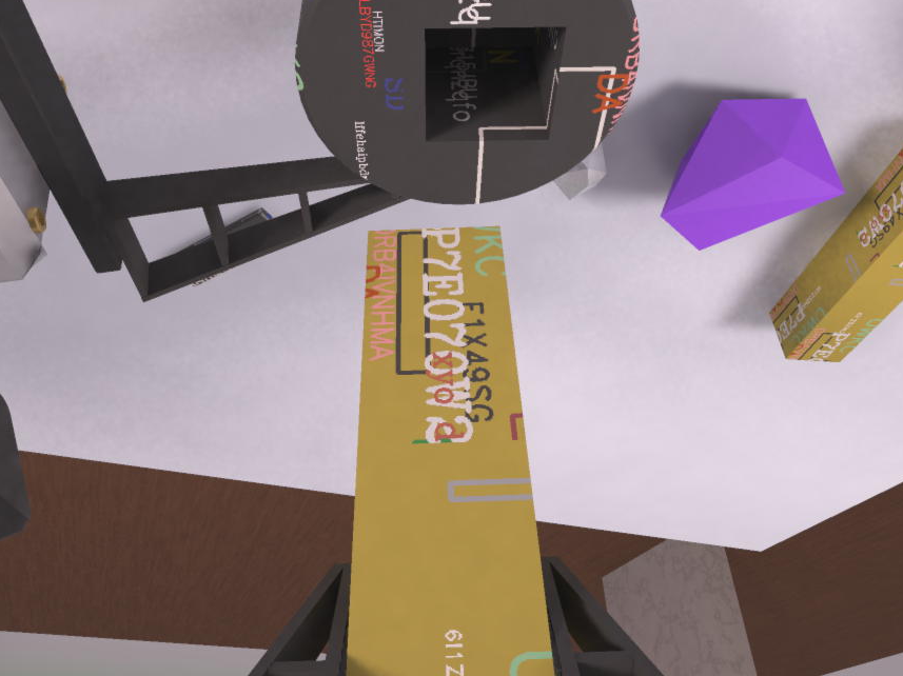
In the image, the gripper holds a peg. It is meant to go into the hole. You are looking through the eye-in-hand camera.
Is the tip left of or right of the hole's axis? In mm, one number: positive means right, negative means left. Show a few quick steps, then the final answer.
Tip at (435, 275), hole at (491, 88)
Gap along the axis ≈ 24.6 mm
Pushed straight in, it lands at (432, 185)
Its miss has a component of 64.4 px left
Scale that way ≈ 5.09 px/mm
Offset = 64.4 / 5.09 = 12.7 mm
Answer: -12.7

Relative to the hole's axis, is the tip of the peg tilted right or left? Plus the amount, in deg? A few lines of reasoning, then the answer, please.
Tip at (435, 275)
50 mm back along its center line: (444, 514)
If it were straight, that would be at (443, 526)
The difference has a component of 2.5 px right
At about 6.67 px/mm, that's 2.5 / 6.67 = 0.4 mm
Its back end leans asin(0.4 / 50) = 0° that way
Answer: 0°

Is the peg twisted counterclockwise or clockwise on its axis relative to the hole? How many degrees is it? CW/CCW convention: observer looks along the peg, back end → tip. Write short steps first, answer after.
Across its tip, its midline runs from (373, 277) to (497, 273)
Matched to the hole, that would run from (373, 276) to (497, 274)
So it's rolled about 2° counterclockwise
Answer: 2° counterclockwise

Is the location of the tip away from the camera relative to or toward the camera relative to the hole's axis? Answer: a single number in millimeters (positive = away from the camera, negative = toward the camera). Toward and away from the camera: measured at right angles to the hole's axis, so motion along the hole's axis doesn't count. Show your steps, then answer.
Tip at (435, 275), hole at (491, 88)
Gap along the axis ≈ 24.6 mm
Pushed straight in, it lands at (432, 185)
Its miss has a component of 92.3 px away from the camera
Scale that way ≈ 4.04 px/mm
Offset = 92.3 / 4.04 = 22.8 mm
Answer: 22.8

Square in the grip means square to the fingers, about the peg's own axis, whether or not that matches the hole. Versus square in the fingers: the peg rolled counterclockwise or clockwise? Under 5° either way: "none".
none

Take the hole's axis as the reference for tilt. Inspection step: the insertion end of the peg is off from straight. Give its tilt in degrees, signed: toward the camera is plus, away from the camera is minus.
-5°

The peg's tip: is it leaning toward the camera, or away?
away

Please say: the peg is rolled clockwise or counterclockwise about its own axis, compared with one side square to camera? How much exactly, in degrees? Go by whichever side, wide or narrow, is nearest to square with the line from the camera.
0°
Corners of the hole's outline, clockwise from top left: (424, 28), (566, 26), (548, 139), (425, 141)
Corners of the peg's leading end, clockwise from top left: (368, 230), (500, 225), (495, 314), (379, 318)
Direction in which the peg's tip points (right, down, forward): [-0.02, -0.76, 0.65]
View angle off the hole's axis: 36°
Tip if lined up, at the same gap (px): (501, 180)
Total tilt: 5°
